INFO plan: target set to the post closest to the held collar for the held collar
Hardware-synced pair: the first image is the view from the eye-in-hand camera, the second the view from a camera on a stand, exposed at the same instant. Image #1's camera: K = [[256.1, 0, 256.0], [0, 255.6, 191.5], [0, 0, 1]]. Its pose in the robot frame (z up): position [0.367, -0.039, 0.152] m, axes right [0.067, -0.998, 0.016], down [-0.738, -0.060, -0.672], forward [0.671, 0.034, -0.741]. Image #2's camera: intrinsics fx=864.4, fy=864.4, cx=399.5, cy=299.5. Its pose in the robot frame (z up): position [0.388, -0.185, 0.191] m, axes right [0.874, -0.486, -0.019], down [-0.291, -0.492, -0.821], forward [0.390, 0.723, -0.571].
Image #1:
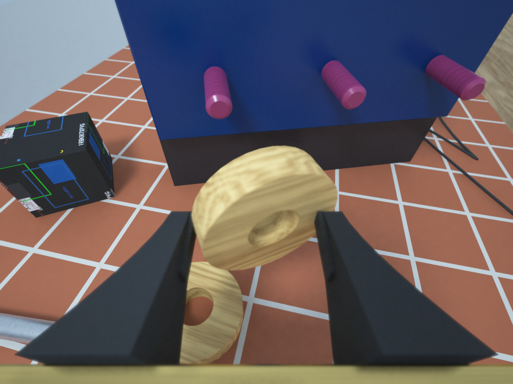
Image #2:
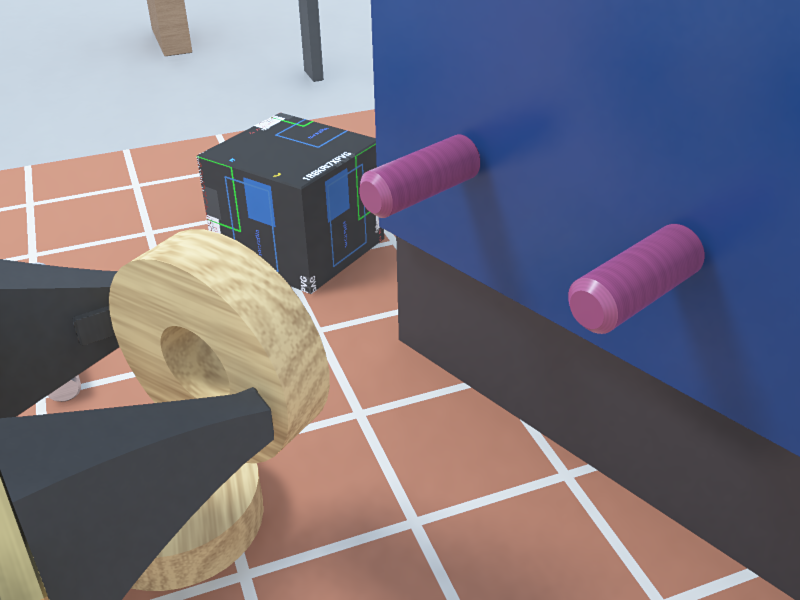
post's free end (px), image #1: [219, 109]
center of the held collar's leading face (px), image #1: [258, 200]
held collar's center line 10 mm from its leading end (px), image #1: [269, 221]
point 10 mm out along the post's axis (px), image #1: [221, 121]
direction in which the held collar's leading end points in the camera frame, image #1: [-0.39, -0.69, 0.60]
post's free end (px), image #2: [370, 197]
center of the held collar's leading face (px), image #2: [239, 332]
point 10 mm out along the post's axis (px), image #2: [338, 211]
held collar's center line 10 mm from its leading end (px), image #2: [206, 357]
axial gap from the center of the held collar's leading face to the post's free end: 46.6 mm
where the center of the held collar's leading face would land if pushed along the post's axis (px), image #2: [399, 252]
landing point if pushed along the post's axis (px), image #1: [242, 129]
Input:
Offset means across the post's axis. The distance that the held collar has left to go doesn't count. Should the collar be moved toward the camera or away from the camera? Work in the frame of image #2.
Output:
away from the camera
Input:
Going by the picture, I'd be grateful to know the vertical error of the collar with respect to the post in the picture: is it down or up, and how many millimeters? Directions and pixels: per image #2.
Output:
Down, 15.3 mm
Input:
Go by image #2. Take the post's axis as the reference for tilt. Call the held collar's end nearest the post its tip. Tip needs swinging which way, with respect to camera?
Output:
Toward the camera.
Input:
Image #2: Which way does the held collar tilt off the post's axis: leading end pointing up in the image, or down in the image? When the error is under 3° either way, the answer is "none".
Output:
up
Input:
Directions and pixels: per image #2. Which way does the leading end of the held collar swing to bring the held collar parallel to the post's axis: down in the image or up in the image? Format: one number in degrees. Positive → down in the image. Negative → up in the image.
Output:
+9.0
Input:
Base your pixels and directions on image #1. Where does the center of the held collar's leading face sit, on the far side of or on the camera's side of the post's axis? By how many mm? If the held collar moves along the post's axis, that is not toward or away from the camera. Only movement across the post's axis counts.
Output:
far side, 12.4 mm
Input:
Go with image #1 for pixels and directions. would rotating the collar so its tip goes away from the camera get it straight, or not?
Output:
yes
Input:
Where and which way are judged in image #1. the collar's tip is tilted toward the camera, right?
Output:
yes
